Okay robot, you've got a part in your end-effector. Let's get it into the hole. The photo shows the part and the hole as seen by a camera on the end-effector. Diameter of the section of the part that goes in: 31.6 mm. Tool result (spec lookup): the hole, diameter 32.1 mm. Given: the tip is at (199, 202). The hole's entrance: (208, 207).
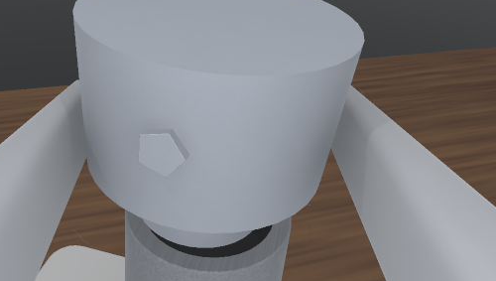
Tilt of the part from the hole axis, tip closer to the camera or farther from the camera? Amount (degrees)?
1 degree closer
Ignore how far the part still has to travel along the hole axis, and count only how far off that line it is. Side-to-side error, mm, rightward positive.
-2.3 mm
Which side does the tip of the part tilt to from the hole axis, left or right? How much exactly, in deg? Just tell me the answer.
1 degree left
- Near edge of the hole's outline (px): (205, 257)
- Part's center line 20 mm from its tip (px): (207, 133)
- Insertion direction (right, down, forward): [-0.07, 0.90, 0.44]
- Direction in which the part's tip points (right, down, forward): [-0.09, 0.90, 0.43]
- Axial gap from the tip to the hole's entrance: 1.5 mm
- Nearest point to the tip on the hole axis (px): (209, 203)
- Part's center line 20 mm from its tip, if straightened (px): (205, 133)
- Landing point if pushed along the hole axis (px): (199, 207)
